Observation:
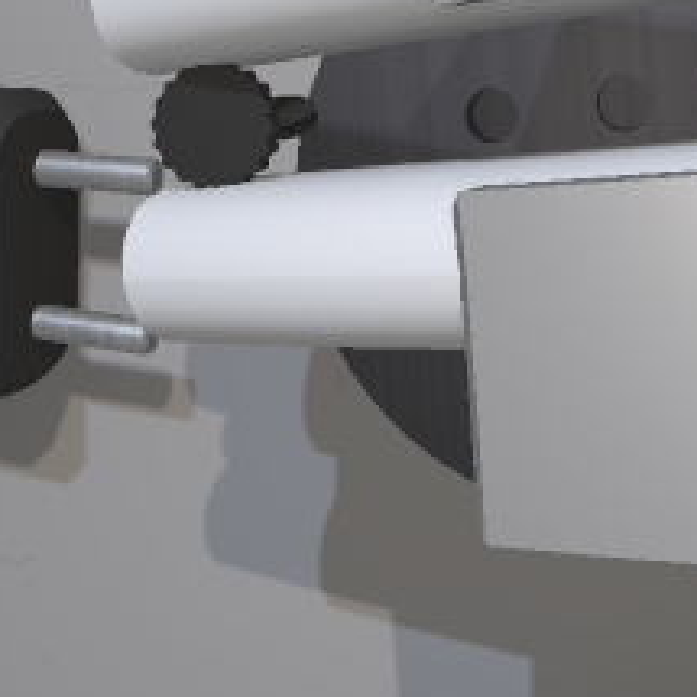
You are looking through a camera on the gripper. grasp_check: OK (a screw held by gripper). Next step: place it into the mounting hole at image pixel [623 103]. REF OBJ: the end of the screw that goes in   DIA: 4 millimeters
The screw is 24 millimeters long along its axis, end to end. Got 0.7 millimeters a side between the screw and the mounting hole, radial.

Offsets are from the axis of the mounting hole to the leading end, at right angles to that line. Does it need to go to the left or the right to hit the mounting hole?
right
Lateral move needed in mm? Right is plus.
29.9 mm
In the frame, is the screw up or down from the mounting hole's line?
It's down from the line in the frame.
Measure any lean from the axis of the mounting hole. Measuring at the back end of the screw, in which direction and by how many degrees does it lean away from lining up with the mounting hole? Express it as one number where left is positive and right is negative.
-2.6°
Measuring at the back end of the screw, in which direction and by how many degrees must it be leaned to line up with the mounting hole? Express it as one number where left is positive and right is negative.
+2.6°
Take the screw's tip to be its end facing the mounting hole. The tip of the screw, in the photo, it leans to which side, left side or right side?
left
